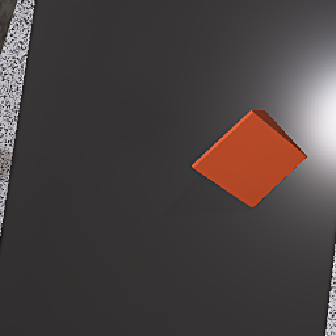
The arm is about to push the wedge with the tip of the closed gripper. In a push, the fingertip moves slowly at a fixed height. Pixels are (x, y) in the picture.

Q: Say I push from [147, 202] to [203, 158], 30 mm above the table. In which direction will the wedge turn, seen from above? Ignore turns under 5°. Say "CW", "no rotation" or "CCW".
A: CW
